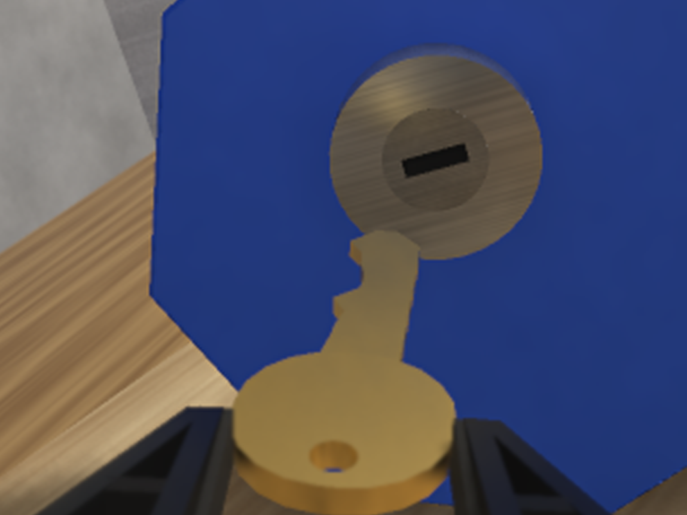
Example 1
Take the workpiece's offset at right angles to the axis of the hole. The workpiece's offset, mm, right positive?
-5.6 mm
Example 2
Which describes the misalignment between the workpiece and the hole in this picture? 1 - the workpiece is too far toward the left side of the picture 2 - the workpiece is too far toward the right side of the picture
1
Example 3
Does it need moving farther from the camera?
No.
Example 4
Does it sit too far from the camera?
Yes.
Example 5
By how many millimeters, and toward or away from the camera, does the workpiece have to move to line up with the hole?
1.4 mm toward the camera.
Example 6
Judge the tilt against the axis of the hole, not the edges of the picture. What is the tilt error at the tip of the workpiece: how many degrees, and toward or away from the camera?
8° toward the camera
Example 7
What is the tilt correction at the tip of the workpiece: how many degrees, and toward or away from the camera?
8° away from the camera
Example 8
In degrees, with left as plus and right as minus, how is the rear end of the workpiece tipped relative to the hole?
+5°
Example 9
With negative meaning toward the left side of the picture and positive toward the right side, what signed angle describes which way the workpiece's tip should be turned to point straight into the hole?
-5°
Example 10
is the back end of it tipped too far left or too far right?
left
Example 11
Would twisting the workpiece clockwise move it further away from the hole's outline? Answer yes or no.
Yes
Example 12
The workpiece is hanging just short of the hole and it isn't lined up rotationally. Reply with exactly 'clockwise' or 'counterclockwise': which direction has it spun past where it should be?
clockwise
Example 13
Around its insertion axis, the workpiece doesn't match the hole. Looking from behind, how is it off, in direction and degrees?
Clockwise by 19°
